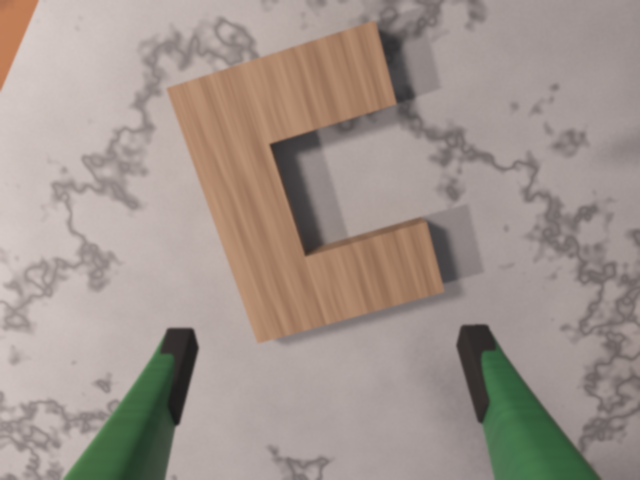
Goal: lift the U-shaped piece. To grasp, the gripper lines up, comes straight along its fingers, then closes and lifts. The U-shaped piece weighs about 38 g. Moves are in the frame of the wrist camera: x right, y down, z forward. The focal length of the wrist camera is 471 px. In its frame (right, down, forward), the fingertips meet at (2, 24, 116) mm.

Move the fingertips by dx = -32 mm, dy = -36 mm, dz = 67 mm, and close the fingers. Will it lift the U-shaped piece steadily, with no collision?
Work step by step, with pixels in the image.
Open fingertips: (160, 210) and (324, 207)
Their height above the table: 7 mm
Way in: clear.
The fingers overlap it by 6 mm from their tips.
Width at the pads: 32 mm
Once gripped, the pads press on it about 15° from head-on.
Weight: about 38 g
Center of mass: (298, 196)
The pads can hold that.
Answer: Yes
